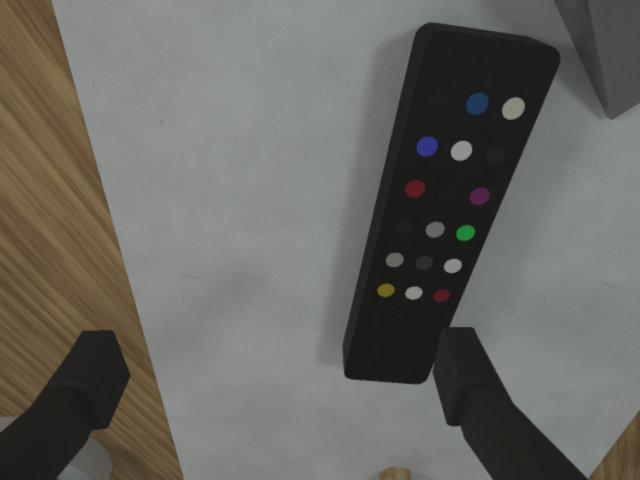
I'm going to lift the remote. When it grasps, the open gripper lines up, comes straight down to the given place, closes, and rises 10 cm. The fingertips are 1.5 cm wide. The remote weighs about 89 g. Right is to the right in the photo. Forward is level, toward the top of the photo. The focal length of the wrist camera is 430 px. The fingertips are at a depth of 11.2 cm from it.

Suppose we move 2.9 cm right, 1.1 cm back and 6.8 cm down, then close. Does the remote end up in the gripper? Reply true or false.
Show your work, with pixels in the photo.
Open fingertips: [264, 240] and [464, 238]
Their height above the table: 1.0 cm
Way in: a finger hits the remote at [466, 264].
Answer: false
